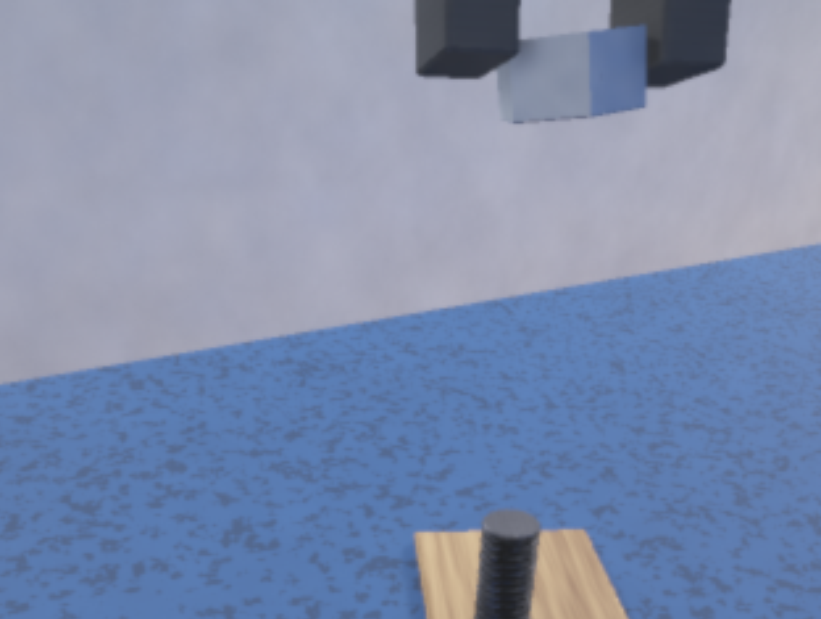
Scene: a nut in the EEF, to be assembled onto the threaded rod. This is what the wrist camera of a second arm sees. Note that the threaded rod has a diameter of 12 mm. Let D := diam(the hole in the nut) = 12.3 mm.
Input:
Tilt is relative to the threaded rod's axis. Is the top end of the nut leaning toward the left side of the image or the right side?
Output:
Left side
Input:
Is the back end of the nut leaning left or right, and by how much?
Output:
Left, 9°
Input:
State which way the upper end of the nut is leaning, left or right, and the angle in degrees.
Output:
Left, 9 degrees
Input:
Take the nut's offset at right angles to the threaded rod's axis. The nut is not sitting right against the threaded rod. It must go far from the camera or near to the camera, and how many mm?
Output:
Far from the camera, by 7 mm.
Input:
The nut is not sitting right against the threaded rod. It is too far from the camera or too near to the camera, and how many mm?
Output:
Too near to the camera, by 7 mm.
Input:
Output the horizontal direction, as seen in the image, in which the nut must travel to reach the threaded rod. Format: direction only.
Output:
left
